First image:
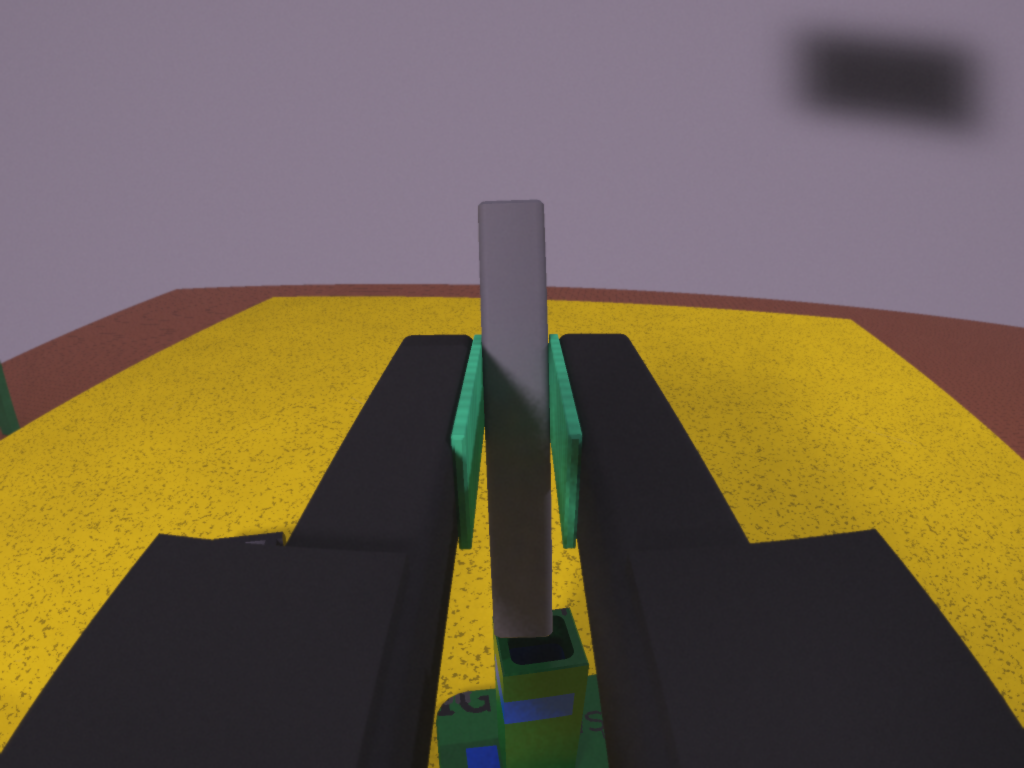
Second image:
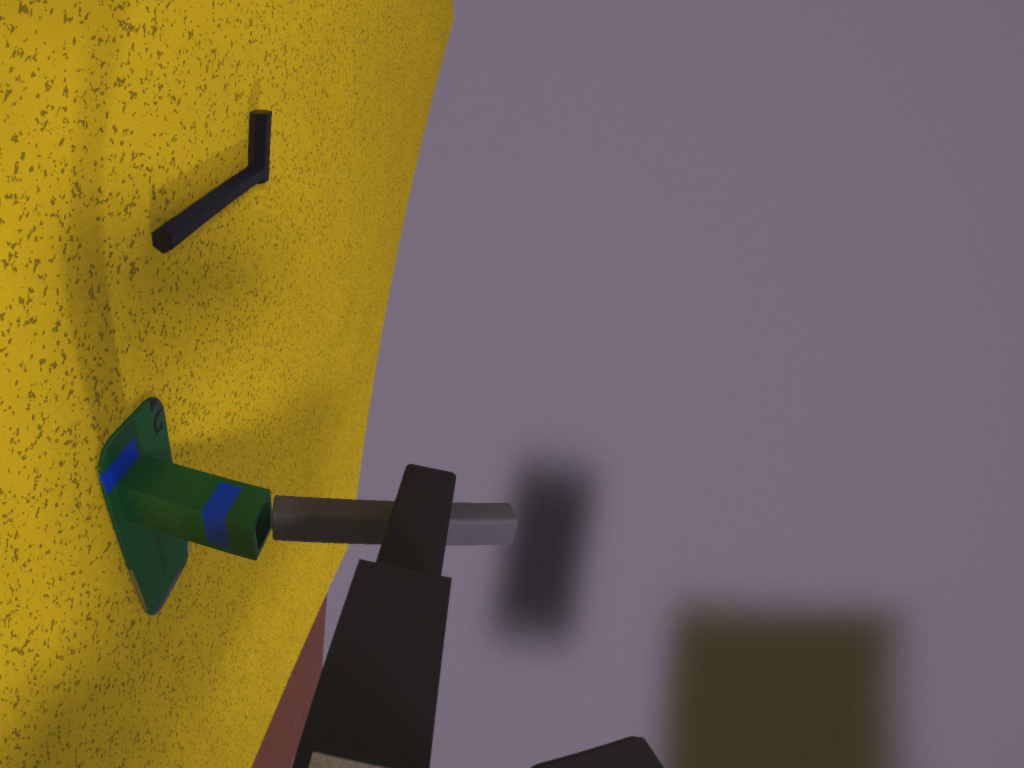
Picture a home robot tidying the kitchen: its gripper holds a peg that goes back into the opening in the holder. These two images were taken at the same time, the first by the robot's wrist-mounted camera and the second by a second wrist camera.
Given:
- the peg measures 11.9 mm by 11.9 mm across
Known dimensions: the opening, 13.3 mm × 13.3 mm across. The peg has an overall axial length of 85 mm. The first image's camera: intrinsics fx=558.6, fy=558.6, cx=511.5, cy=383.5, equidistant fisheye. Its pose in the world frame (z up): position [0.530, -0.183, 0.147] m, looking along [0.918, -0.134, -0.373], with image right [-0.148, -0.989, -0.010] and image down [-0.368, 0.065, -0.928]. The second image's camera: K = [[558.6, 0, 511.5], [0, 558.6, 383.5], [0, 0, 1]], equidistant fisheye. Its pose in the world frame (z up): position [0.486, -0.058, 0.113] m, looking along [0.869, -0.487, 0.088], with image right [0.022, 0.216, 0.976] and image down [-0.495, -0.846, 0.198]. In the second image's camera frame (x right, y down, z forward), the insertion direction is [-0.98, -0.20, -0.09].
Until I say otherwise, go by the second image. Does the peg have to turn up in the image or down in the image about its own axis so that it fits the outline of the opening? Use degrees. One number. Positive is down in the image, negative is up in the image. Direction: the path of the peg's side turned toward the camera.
9
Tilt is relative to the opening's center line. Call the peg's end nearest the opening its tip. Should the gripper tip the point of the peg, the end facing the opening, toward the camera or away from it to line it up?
Away from it
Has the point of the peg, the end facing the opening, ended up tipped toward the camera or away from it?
Toward the camera
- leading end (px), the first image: (523, 624)
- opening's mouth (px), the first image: (538, 639)
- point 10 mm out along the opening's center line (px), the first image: (539, 606)
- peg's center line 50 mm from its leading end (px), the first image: (516, 389)
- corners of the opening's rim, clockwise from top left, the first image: (503, 621), (562, 614), (576, 657), (512, 666)
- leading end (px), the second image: (273, 517)
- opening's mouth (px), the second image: (263, 525)
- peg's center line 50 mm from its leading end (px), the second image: (417, 523)
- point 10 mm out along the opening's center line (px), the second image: (290, 532)
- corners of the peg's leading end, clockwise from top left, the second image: (274, 495), (274, 520), (272, 539), (271, 514)
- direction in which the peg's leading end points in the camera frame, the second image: [-0.94, -0.07, -0.33]
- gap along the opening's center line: 3.2 mm
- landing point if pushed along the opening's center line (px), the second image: (264, 515)
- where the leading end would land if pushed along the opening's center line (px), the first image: (523, 634)
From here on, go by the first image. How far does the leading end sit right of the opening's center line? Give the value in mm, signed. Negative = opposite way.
-3.4
